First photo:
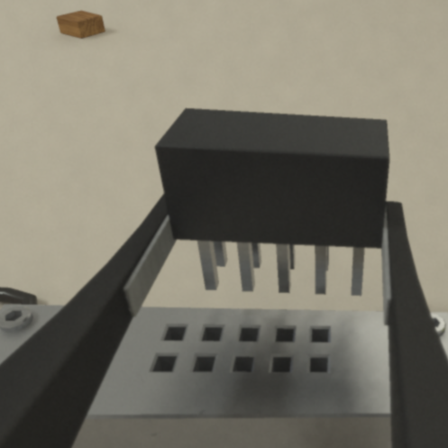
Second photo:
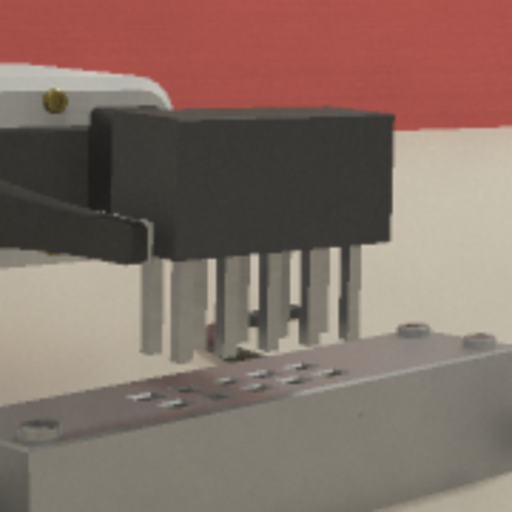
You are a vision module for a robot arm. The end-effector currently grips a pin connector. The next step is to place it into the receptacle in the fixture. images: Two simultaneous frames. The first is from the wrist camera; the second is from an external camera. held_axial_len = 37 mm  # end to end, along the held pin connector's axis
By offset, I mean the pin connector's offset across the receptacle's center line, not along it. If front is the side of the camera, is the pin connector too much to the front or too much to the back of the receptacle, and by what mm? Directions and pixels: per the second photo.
Too much to the front, 15 mm.
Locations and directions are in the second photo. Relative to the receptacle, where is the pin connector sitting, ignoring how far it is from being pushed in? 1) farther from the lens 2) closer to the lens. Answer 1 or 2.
2
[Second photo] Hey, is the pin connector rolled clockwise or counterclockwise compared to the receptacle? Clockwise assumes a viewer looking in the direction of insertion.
clockwise
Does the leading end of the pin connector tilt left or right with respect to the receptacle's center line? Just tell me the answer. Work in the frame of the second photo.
left
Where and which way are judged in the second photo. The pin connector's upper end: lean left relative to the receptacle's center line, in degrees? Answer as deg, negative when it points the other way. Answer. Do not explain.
-2.5
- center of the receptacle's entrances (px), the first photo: (246, 347)
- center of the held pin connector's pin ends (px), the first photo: (287, 277)
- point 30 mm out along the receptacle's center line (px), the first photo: (236, 241)
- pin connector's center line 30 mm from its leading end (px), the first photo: (282, 162)
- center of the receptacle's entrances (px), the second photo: (242, 384)
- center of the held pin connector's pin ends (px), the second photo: (252, 346)
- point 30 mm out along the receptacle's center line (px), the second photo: (238, 203)
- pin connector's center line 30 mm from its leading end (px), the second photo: (256, 155)
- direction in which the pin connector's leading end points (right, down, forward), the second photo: [-0.04, 0.99, 0.11]
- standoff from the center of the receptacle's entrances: 9 mm
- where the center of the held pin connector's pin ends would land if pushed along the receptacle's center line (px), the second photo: (254, 403)
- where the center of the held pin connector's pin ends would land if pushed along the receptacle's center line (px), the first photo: (287, 305)
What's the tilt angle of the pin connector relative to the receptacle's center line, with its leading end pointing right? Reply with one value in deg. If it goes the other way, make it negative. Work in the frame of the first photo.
1.2
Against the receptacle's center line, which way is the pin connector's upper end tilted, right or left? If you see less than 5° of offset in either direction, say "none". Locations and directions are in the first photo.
none
